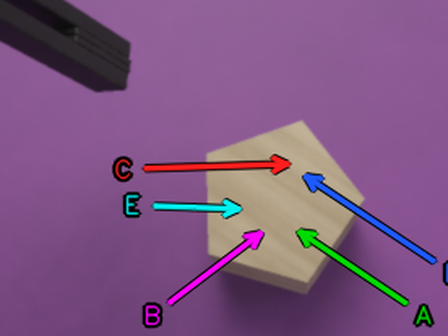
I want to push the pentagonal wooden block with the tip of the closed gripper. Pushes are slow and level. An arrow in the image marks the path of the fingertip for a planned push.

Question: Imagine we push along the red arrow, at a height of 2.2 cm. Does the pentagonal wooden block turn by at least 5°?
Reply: Yes.

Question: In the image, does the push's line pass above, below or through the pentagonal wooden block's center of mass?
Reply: Above it

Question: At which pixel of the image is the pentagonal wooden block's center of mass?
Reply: [278, 211]

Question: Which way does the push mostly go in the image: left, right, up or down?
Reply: right

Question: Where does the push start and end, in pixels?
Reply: From [145, 168] to [286, 164]
